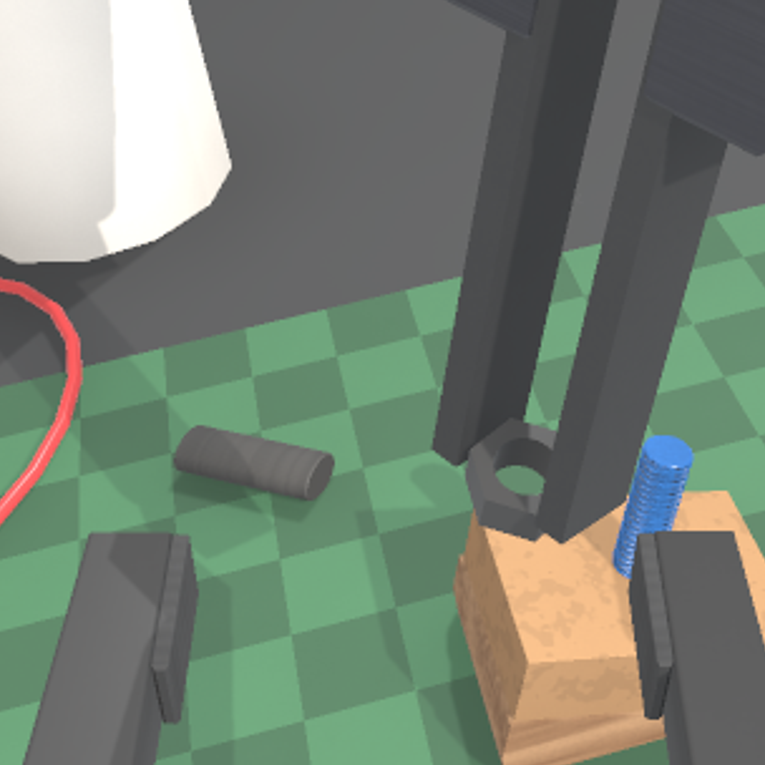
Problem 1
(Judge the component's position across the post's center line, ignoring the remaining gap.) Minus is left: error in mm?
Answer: -18.7 mm
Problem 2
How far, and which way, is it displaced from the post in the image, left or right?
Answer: 18.7 mm left
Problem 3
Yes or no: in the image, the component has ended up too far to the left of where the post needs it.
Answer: Yes
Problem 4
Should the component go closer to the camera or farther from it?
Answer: Farther
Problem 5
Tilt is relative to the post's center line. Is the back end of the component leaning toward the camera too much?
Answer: Yes
